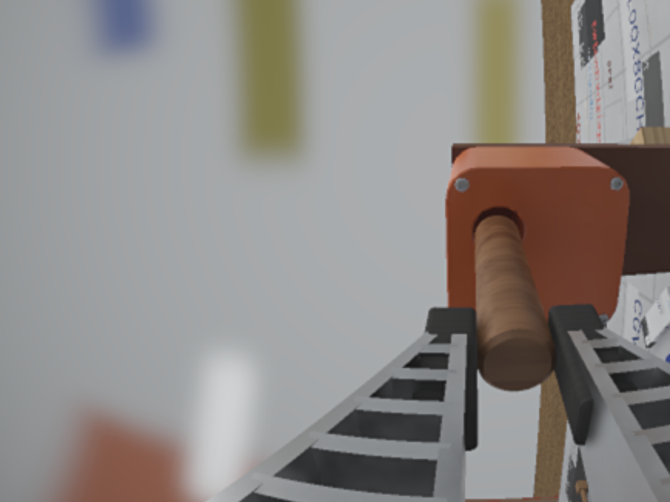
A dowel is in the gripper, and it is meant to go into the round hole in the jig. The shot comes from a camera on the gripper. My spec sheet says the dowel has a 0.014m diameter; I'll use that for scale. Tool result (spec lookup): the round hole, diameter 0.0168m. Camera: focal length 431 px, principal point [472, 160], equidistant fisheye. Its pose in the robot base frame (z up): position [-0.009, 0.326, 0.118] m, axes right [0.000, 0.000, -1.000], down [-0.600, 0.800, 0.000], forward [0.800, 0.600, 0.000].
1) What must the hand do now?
It's lined up and straight, so push it straight in.

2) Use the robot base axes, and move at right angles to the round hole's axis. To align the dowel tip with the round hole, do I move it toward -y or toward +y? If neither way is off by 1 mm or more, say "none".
none

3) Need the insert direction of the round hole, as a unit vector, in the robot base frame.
[0.89, 0.46, 0.00]

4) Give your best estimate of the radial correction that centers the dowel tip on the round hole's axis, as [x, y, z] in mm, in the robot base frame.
[0.0, -0.1, -0.8]
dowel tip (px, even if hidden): [496, 235]
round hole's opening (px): [498, 232]
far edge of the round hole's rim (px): [502, 255]
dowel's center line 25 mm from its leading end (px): [502, 266]
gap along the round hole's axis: 3.0 mm
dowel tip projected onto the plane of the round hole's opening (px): [496, 232]
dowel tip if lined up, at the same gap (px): [499, 235]
